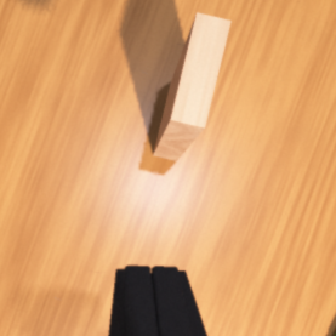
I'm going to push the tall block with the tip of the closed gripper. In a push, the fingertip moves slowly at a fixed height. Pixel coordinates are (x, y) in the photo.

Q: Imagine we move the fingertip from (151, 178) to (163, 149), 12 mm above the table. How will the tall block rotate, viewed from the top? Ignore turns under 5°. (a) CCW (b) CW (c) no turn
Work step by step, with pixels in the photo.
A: In the photo, it goes mostly up.
The center of mass is at (185, 100). Projected to the push's height, it's at (176, 117).
The push's line passes through the center of mass.
Pushing up, through the center of mass, slides it with almost no turn.
Answer: c
